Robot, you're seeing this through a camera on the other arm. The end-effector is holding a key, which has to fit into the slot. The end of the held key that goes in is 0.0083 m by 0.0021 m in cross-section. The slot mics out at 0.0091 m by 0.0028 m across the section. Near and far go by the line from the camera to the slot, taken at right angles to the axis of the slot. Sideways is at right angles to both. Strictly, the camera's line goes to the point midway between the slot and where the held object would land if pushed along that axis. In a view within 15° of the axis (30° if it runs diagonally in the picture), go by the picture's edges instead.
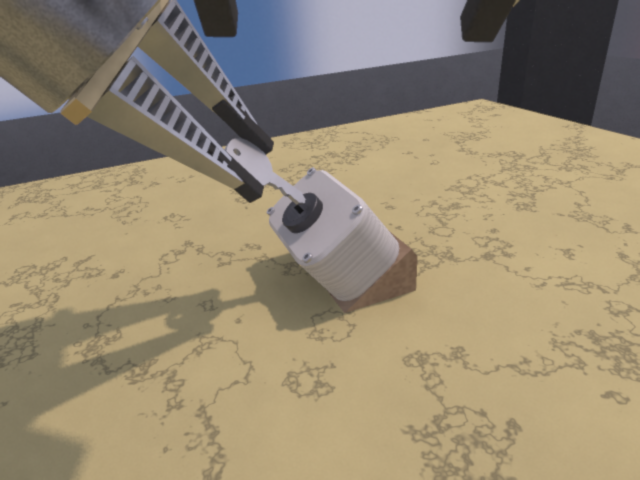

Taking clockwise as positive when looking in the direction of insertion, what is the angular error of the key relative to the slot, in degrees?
34.2°

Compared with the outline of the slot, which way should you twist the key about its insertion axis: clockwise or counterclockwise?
Twist it counterclockwise.

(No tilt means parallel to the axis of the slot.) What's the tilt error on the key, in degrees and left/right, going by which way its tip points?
10.4° right

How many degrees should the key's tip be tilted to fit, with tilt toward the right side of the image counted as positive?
-10.4°

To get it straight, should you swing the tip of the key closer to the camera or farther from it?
farther

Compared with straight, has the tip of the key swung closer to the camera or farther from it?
closer

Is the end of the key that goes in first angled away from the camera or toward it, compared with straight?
toward

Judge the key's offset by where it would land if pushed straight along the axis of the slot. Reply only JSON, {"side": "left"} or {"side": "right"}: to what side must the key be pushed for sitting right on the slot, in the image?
{"side": "left"}

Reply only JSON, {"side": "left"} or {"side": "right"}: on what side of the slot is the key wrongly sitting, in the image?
{"side": "right"}
